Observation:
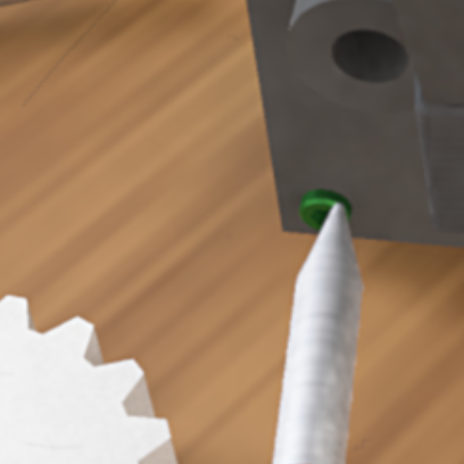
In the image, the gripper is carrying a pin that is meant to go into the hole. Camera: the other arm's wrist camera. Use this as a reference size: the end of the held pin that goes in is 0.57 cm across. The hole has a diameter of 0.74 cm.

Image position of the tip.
(339, 206)
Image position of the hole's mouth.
(369, 56)
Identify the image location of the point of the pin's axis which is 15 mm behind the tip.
(322, 347)
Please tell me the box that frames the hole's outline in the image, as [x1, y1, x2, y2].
[331, 29, 408, 83]
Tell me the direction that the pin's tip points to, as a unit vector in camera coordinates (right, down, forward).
[0.05, -0.72, 0.69]
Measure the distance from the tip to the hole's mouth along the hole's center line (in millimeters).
17
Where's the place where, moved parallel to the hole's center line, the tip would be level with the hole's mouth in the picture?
(370, 65)
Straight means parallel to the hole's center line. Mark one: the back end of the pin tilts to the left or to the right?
right
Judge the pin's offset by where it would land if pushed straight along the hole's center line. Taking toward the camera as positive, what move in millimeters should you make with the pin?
1 mm
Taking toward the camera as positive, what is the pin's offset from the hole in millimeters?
-1 mm
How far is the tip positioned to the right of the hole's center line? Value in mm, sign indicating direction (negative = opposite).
0
